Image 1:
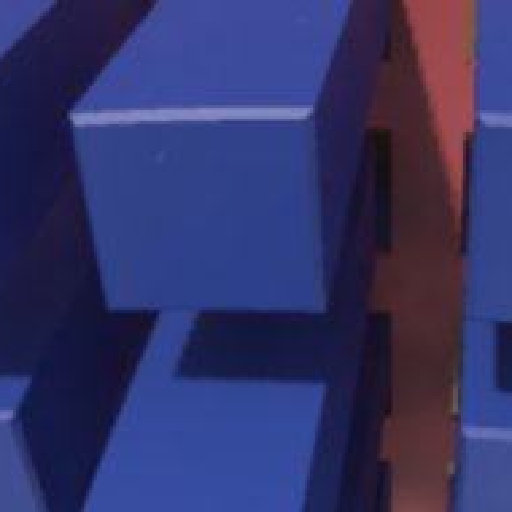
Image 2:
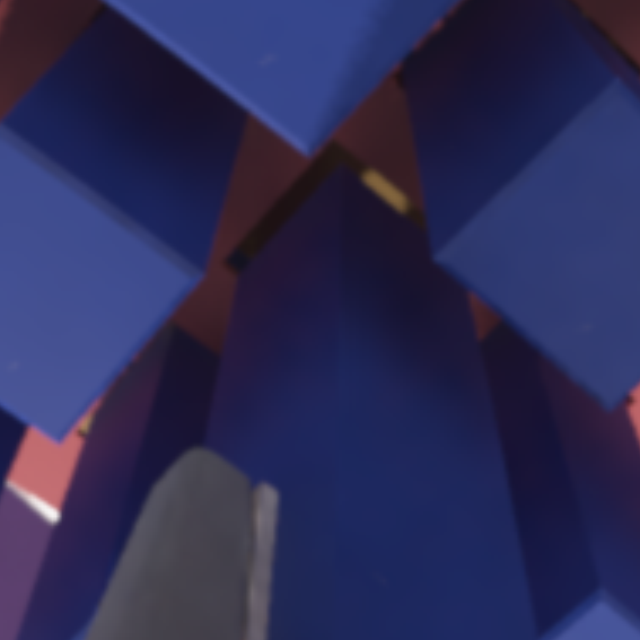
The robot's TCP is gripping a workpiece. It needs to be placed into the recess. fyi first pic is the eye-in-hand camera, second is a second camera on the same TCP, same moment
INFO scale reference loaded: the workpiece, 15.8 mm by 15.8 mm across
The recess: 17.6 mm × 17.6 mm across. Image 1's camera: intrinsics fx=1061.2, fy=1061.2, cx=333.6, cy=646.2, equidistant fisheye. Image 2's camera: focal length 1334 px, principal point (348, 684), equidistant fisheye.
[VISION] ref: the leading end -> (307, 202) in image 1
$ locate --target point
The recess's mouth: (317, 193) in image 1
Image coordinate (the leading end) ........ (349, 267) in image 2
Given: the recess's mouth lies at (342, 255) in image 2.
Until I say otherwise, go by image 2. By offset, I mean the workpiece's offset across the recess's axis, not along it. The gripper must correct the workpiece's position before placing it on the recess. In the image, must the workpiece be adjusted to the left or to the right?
To the left
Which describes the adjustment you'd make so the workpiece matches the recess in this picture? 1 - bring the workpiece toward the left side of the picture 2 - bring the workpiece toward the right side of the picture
1
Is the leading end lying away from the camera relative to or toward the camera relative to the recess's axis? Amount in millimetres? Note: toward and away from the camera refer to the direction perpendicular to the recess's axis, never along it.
Away, 1 mm
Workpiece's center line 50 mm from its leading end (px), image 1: (225, 500)
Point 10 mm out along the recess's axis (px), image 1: (305, 235)
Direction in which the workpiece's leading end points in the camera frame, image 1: [0.12, -0.79, 0.60]
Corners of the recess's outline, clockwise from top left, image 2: (333, 138), (465, 248), (350, 365), (219, 264)
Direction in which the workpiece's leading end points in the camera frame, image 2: [0.00, -0.63, 0.78]
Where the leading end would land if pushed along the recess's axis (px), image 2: (349, 259)
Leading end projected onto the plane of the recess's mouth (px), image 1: (310, 194)
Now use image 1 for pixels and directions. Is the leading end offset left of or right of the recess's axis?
Left
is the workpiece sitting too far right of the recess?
no
